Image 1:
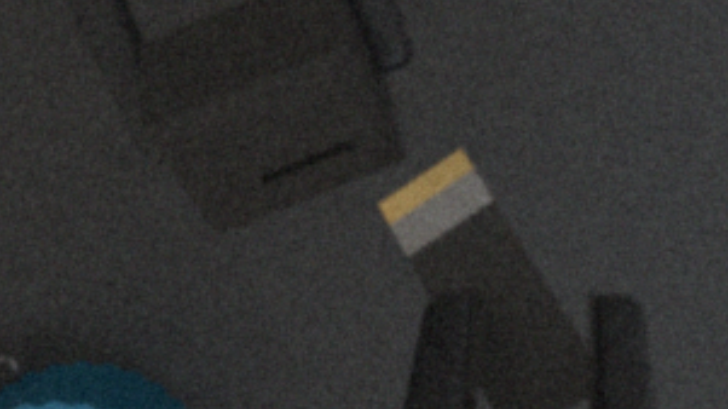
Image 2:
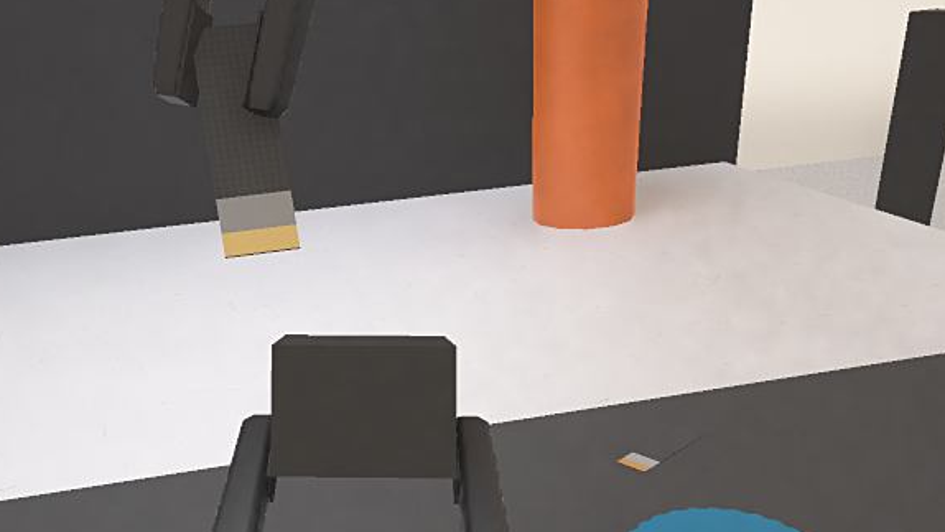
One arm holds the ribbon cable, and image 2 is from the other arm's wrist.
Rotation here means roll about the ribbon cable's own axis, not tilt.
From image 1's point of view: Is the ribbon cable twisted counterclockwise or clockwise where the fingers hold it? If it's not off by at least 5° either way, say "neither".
counterclockwise
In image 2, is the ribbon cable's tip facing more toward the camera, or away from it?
toward
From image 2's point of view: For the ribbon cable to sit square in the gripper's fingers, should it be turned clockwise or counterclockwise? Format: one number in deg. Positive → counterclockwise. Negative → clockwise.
23.3
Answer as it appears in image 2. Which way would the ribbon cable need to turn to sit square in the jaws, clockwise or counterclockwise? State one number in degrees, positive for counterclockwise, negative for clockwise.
23.3
